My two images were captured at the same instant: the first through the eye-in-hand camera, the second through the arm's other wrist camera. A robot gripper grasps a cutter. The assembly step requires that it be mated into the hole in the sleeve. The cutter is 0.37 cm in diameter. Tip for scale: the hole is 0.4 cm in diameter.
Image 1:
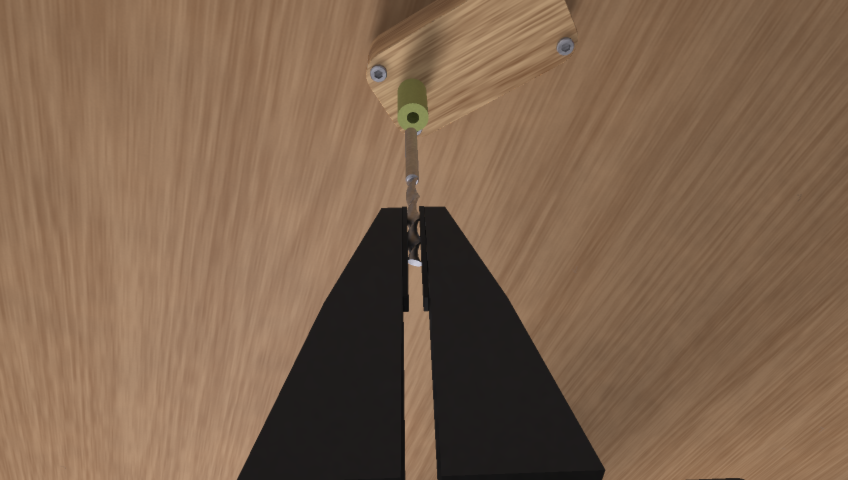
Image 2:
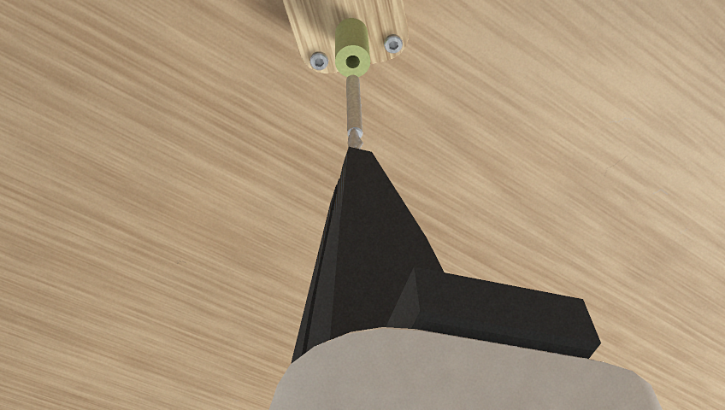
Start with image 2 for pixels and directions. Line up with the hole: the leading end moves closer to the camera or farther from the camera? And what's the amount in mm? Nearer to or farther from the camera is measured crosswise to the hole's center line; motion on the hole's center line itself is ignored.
0.8 mm closer

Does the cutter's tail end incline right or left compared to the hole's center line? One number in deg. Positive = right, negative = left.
0
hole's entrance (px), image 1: (412, 117)
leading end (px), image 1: (410, 132)
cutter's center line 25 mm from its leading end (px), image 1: (412, 174)
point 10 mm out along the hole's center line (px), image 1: (413, 132)
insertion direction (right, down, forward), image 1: [-0.03, -0.62, 0.78]
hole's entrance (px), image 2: (352, 61)
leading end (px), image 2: (352, 80)
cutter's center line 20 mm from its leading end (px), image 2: (354, 117)
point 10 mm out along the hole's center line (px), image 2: (353, 78)
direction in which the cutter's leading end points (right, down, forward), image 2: [-0.03, -0.62, 0.78]
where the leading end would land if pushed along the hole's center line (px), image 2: (352, 64)
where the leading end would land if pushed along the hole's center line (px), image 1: (410, 117)
